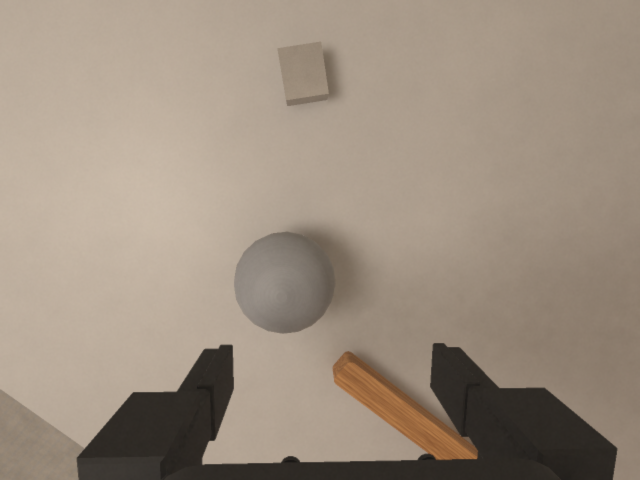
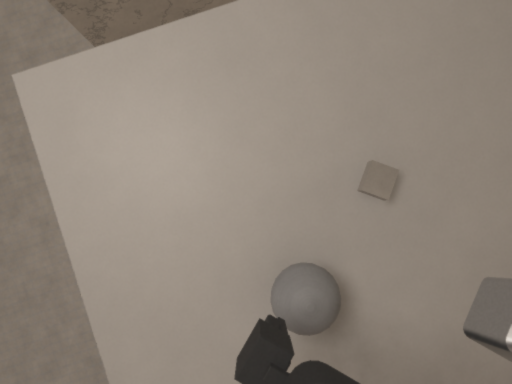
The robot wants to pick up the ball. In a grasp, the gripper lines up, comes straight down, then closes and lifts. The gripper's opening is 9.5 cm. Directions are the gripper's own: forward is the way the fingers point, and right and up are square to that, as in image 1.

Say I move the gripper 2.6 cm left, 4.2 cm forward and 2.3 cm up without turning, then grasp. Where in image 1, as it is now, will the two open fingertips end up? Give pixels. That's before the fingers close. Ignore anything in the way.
[202, 293] and [364, 293]

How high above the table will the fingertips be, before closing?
5.5 cm

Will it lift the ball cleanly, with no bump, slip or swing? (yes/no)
no

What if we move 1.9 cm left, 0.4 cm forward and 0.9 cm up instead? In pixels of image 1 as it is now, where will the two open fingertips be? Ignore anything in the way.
[196, 346] and [391, 344]

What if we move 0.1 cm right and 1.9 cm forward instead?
[243, 348] and [419, 347]

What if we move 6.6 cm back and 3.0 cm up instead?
[180, 387] and [519, 383]

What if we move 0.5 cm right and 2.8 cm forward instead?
[252, 341] and [421, 340]
